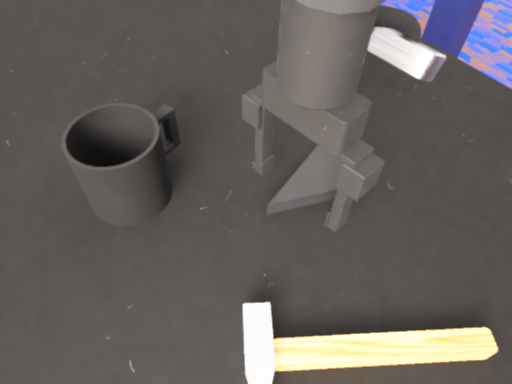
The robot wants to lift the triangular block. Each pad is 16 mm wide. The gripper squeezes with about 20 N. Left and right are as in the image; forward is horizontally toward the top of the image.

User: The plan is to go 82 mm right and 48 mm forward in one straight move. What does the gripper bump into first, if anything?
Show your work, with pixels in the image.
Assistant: Path of the gripper's tip: (297, 195) to (374, 159)
Height above the table: 26 mm to 26 mm
Nothing is in the way.
Answer: Nothing
